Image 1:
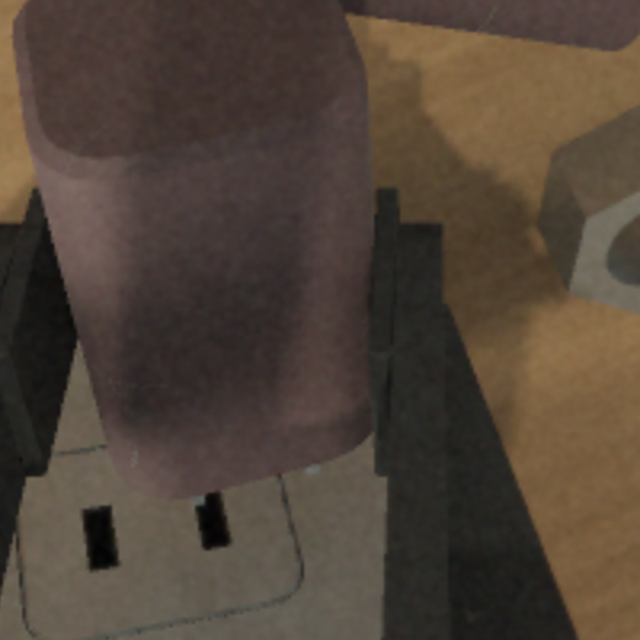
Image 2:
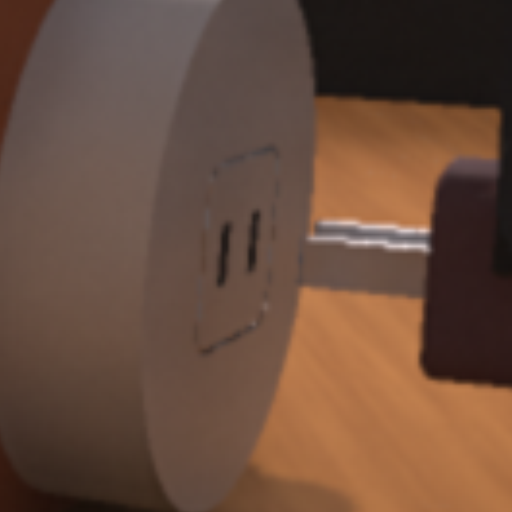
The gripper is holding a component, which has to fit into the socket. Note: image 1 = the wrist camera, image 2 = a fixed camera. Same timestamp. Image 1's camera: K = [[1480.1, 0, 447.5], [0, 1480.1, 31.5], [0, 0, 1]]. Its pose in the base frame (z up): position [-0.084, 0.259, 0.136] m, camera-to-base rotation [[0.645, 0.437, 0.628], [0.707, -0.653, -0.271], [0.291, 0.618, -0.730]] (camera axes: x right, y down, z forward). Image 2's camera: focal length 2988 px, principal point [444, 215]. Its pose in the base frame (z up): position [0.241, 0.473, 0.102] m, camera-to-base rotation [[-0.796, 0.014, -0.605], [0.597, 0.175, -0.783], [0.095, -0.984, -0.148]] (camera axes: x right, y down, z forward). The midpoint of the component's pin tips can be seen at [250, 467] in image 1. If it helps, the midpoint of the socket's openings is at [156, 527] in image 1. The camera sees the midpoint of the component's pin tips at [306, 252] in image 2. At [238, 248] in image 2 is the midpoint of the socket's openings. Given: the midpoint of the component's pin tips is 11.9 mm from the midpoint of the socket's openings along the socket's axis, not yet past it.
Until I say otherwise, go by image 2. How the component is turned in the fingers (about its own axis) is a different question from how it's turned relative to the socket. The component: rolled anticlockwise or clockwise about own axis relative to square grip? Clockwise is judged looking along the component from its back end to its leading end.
Anticlockwise

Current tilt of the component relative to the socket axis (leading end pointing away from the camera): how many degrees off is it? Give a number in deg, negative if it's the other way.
-8

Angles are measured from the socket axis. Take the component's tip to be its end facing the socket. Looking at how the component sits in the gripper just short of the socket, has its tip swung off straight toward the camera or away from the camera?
Its tip has swung 8° toward the camera.

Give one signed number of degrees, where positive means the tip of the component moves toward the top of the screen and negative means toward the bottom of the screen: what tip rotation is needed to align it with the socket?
2

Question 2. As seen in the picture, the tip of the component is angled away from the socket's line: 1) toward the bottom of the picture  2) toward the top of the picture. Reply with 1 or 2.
1

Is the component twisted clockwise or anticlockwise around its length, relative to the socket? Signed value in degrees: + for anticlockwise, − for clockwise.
1

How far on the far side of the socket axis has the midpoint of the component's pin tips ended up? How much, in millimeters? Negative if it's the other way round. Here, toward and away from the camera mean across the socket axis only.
-10.1

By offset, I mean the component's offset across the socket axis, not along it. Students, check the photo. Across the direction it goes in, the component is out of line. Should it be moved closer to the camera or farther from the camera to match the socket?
Farther
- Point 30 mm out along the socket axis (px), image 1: [161, 358]
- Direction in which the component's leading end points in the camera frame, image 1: [0.00, 0.76, 0.65]
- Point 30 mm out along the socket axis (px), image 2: [461, 278]
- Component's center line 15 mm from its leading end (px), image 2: [424, 264]
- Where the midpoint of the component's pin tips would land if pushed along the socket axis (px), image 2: [217, 240]
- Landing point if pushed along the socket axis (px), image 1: [245, 529]
